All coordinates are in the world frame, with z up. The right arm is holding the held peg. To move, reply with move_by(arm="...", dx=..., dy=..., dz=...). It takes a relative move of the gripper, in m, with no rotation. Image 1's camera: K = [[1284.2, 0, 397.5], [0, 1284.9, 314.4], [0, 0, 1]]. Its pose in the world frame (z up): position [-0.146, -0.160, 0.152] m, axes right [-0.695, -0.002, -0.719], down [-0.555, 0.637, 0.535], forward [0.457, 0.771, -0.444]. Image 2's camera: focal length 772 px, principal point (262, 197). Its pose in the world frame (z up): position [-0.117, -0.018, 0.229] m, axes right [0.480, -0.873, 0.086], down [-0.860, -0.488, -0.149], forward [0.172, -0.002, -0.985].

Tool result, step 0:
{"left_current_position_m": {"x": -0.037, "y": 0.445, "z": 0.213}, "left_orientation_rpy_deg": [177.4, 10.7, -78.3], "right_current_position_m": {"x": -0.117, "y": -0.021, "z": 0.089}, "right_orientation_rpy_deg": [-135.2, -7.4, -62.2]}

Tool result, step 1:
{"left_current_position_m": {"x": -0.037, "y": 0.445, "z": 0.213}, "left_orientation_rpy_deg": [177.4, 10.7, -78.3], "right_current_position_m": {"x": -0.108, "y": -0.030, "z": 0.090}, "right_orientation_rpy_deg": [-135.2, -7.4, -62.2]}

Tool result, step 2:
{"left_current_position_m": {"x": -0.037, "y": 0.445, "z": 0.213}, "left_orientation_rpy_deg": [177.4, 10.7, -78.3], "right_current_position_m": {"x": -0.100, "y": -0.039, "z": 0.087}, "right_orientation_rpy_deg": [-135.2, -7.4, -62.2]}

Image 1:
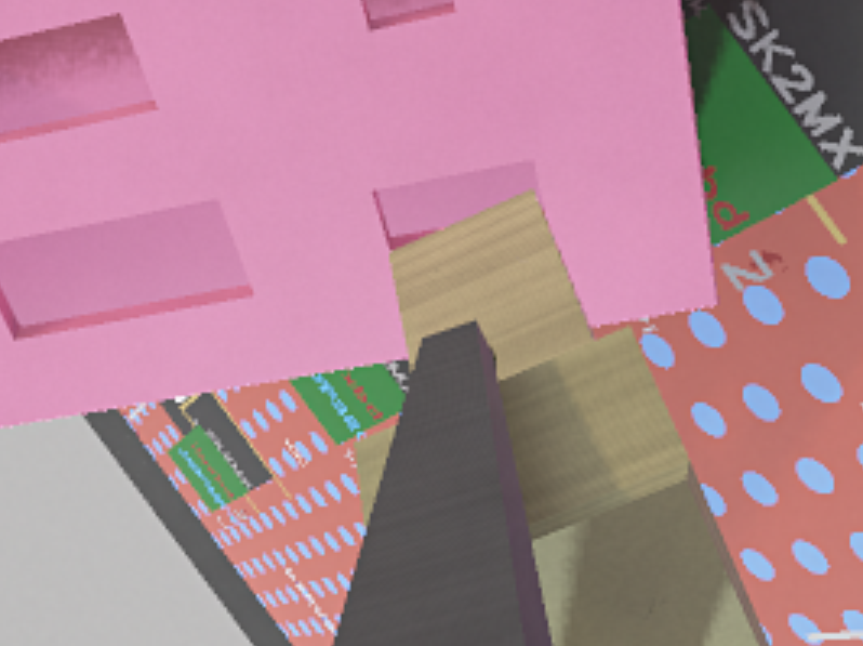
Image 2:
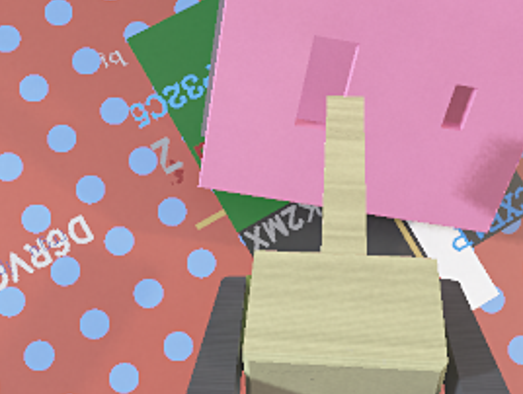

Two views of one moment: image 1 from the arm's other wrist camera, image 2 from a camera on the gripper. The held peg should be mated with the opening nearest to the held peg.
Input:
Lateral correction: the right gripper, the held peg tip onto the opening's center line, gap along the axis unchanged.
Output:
move_by(arm="right", dx=0.000, dy=0.004, dz=0.002)
